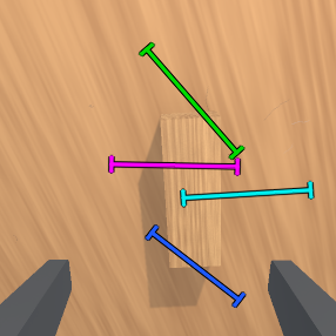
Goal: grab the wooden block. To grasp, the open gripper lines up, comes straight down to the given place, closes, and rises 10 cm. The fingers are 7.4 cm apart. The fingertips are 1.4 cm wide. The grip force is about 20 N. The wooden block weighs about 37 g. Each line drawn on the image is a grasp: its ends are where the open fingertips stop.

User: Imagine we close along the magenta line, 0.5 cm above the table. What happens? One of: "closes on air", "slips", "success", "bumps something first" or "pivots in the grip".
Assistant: success
